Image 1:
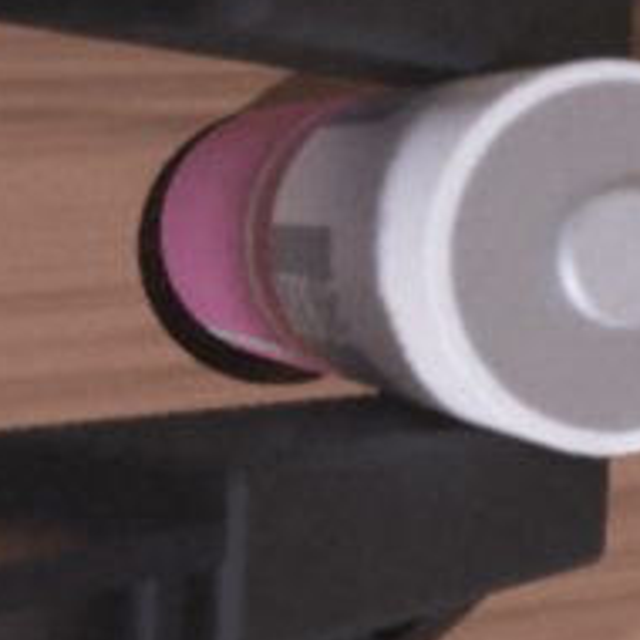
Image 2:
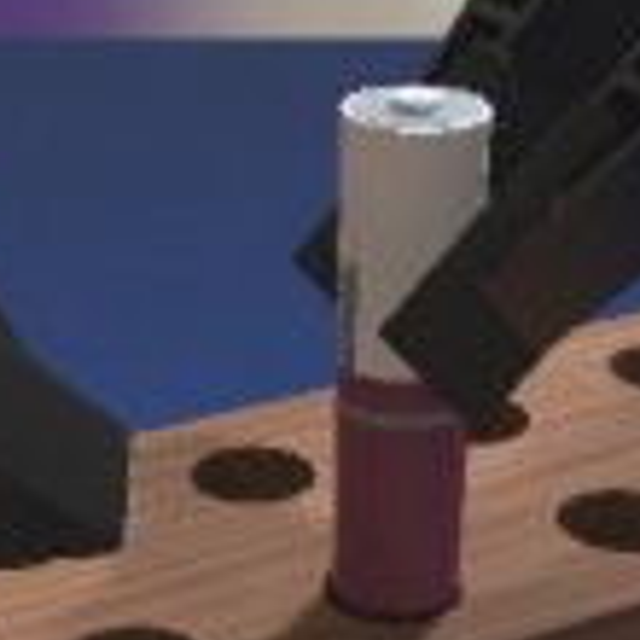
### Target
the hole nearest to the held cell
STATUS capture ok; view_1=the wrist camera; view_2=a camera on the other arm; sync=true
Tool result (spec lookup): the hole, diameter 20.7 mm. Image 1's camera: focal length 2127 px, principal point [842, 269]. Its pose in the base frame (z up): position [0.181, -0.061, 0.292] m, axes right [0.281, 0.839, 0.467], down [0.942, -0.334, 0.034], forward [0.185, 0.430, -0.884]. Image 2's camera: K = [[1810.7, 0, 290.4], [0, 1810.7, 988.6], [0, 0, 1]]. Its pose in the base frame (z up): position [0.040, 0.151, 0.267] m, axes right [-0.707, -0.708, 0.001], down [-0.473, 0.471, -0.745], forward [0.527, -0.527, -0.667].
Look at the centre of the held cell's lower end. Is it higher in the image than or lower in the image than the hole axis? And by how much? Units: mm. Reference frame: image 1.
1 mm higher
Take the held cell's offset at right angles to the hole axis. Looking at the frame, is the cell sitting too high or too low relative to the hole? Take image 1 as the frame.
Too high
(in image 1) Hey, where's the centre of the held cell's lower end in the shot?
[288, 231]
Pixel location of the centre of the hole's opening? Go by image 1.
[281, 247]
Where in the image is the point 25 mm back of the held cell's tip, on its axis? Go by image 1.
[382, 239]
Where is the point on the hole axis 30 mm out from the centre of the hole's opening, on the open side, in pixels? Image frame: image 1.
[395, 259]
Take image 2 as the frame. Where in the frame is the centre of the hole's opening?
[392, 588]
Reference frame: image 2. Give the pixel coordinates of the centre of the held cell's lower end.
[395, 583]
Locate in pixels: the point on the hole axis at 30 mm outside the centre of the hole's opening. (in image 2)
[401, 390]
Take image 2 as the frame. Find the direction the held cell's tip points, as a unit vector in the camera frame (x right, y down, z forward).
[0.00, 0.74, 0.67]
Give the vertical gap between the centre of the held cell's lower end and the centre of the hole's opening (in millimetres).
1
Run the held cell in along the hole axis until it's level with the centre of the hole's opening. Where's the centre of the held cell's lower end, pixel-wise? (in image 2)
[395, 592]
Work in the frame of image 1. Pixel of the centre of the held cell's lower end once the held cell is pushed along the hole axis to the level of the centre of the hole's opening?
[284, 231]
